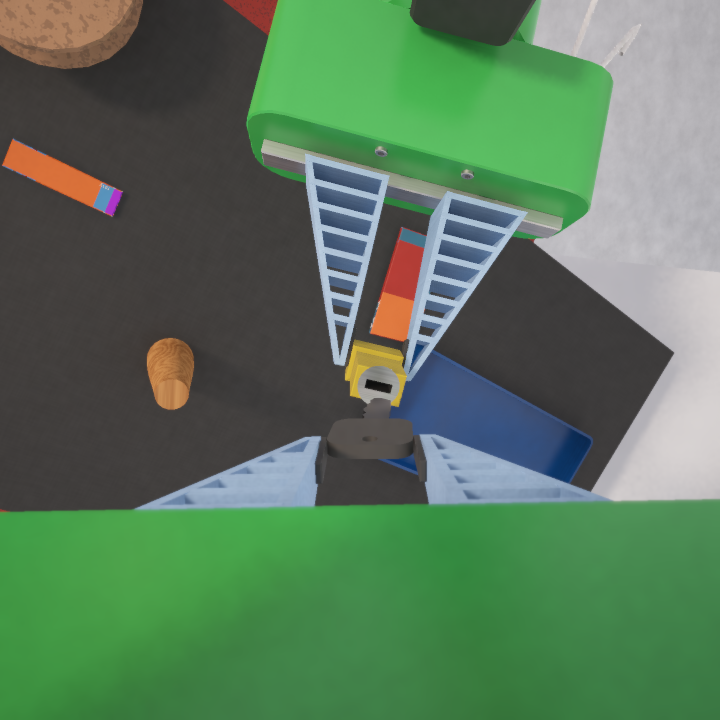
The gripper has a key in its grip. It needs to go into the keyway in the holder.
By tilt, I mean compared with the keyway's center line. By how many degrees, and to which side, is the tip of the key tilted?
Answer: 6° to the right
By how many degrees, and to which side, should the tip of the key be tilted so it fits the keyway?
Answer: 6° to the left
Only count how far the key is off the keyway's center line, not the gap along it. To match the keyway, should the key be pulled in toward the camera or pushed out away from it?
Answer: Pulled in
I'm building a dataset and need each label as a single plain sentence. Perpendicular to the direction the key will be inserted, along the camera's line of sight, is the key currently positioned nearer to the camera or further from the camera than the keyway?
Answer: It is positioned further from the camera.
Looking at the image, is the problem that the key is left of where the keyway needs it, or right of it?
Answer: It's left of it.
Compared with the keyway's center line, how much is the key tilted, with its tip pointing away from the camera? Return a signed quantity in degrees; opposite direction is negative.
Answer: 3
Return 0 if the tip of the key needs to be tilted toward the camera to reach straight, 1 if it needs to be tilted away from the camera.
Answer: 0
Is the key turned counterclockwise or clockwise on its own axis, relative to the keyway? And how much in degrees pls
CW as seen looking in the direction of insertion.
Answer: counterclockwise, 15°
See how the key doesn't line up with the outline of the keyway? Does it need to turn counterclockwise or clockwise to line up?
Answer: clockwise
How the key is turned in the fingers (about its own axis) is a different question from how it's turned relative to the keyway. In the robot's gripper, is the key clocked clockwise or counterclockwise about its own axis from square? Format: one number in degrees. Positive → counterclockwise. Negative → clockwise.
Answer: 0
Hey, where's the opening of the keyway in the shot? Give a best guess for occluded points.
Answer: [378, 386]
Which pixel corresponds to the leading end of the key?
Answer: [378, 401]
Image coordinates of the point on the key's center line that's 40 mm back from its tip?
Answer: [370, 443]
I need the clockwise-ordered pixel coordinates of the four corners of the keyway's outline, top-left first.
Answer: [366, 378], [392, 384], [390, 393], [364, 387]
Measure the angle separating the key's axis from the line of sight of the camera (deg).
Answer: 15°
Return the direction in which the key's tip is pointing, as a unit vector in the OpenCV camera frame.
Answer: [0.08, -0.18, 0.98]
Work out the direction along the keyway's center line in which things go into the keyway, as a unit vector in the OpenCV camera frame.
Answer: [-0.03, -0.21, 0.98]
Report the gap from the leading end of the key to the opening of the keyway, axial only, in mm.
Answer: 9.1 mm
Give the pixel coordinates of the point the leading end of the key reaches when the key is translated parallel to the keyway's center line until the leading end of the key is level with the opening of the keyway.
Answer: [376, 394]
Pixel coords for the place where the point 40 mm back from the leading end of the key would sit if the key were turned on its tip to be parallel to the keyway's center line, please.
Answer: [387, 448]
